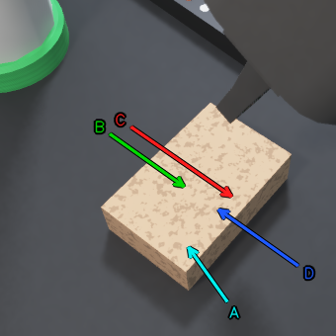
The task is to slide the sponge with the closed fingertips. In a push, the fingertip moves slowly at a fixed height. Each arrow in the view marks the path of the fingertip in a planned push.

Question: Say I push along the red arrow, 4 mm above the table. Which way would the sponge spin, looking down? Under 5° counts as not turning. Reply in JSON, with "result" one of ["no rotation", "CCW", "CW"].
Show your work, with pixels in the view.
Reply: The push goes from (131, 127) to (230, 195).
In the view, it goes mostly right.
The center of mass is at (200, 191). Projected to the push's height, it's at (200, 199).
The push's line passes above the center of mass.
Pushing right, above the center of mass, turns it clockwise.
Answer: {"result": "CW"}
